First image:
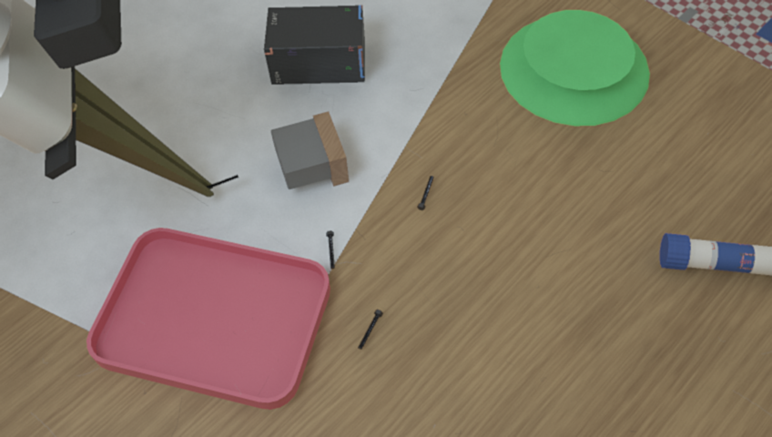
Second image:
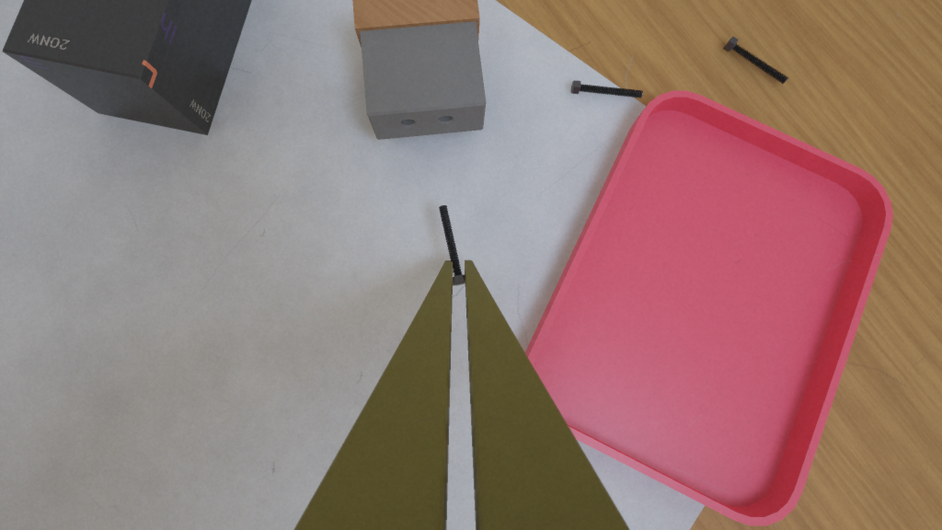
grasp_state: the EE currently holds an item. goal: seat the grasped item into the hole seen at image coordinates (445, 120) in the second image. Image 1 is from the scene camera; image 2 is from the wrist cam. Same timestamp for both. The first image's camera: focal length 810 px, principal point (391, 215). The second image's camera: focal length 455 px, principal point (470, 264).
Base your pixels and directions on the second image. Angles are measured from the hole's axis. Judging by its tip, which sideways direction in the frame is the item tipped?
Left

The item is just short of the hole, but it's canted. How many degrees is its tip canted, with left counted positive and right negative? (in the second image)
+6°

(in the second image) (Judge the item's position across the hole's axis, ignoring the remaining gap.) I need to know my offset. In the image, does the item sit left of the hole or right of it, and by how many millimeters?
Left of it, 4.2 mm

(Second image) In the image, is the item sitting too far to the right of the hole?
No

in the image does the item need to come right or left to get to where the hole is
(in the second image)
right

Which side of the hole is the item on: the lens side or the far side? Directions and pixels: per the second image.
the far side
